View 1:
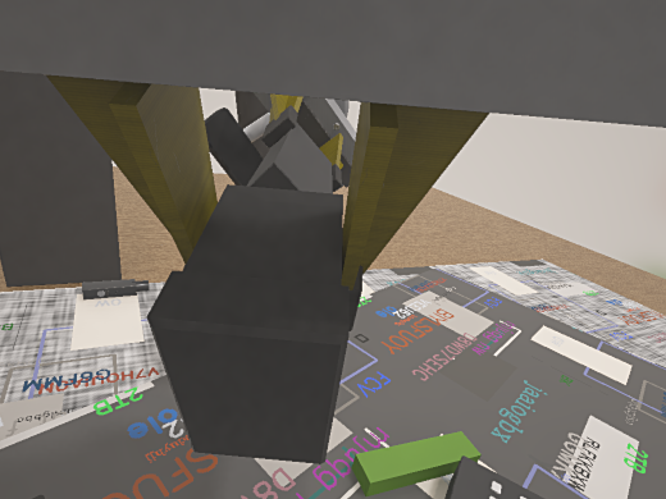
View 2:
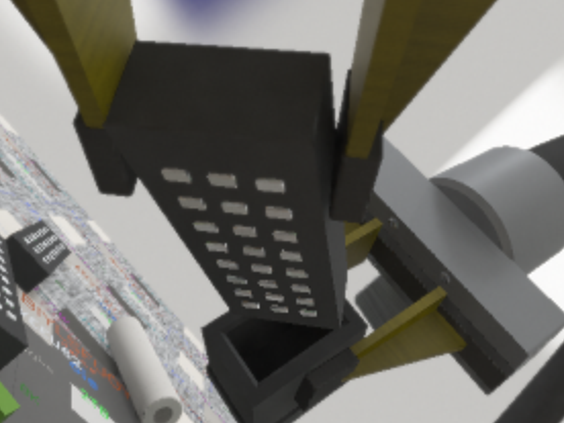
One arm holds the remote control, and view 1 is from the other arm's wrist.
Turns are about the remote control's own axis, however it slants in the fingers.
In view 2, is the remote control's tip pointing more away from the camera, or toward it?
Away
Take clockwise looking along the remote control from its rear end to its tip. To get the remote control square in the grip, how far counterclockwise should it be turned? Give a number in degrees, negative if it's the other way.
4
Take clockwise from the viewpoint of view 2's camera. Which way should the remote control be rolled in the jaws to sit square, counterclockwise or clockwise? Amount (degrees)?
Counterclockwise, 4 degrees
